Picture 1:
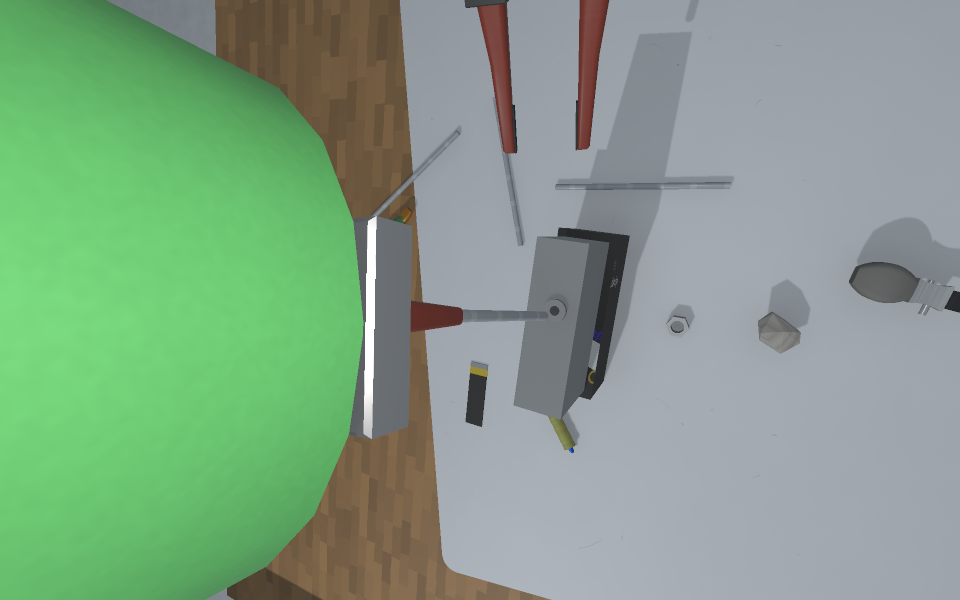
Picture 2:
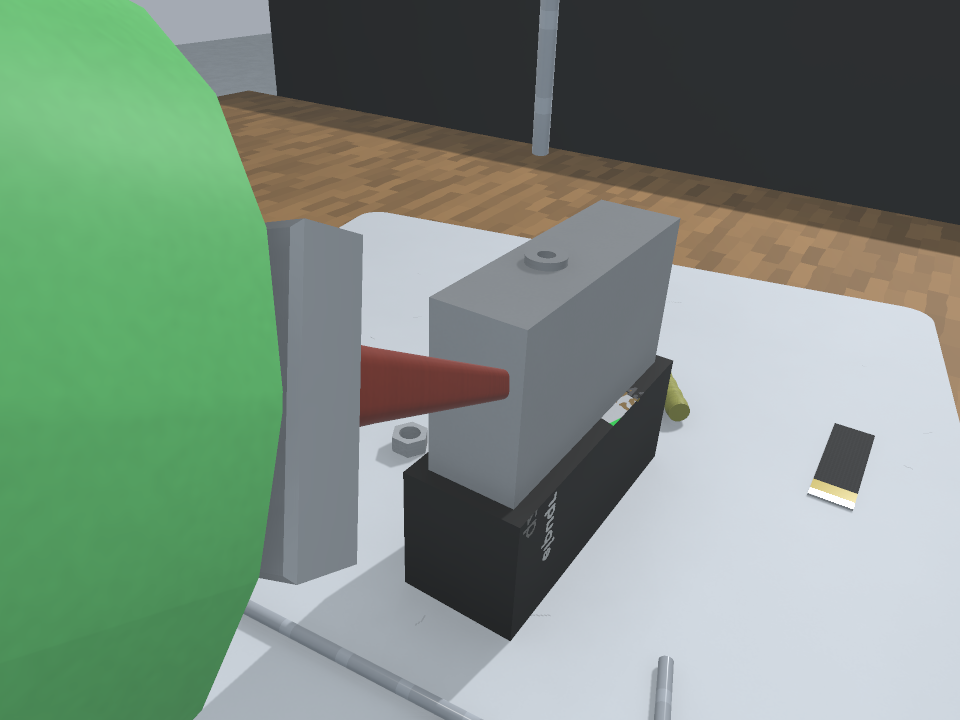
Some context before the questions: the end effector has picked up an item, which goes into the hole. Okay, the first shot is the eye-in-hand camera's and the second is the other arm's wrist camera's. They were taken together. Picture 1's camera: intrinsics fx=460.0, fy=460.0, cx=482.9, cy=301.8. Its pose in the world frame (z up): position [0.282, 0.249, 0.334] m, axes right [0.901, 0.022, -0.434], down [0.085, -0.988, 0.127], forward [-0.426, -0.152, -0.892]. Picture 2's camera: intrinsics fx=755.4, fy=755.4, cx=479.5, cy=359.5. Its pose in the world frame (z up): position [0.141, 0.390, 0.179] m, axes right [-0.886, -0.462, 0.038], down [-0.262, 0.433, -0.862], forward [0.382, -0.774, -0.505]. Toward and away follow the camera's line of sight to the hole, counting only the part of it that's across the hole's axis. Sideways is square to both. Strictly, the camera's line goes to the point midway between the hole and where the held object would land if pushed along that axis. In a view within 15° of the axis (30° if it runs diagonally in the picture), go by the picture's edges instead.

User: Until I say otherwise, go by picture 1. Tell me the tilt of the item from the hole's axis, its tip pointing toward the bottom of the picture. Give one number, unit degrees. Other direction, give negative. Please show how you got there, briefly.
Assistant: Tip at [544, 315]
50 mm back along its center line: [497, 315]
If it were straight, that would be at [502, 336]
The difference has a component of 20.2 px toward the top of the picture
At about 2.65 px/mm, that's 20.2 / 2.65 = 7.6 mm
Its back end leans asin(7.6 / 50) = 9° that way, so its tip points toward the bottom of the picture
So: 9
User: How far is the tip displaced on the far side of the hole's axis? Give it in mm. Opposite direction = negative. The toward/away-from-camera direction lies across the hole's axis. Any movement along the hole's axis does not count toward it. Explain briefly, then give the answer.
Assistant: Picture 1: tip at [544, 315], hole at [554, 310]
Picture 2: tip at [540, 152], hole at [546, 254]
Let g be the gap along the axis, d the offset away from picture 1's camera, and s the offset downward in picture 1
s ≈ 0.0 mm
In picture 1 it looks 5.4 mm out along the axis: 0.33 g + 0.95 d = 5.4
In picture 2 it looks 25.6 mm out along the axis: 0.93 g + 0.06 d + 0.37 s = 25.6
Solving: g = 27.8 mm, d = -4.0 mm
So: -4.0
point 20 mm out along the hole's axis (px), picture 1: [542, 316]
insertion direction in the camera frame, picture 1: [0.43, -0.13, 0.89]
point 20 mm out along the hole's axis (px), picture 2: [552, 183]
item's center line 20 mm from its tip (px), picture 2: [545, 73]
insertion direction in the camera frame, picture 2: [-0.04, 0.86, 0.50]
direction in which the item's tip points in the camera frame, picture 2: [-0.01, 0.77, 0.63]
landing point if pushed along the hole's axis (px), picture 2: [532, 254]
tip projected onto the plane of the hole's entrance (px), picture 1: [560, 307]
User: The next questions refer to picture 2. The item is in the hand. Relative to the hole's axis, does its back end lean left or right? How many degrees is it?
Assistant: 1 degree left
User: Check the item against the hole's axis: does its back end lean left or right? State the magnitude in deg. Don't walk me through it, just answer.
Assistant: 1 degree left
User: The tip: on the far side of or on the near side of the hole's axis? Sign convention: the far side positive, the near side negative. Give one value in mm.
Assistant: -0.6
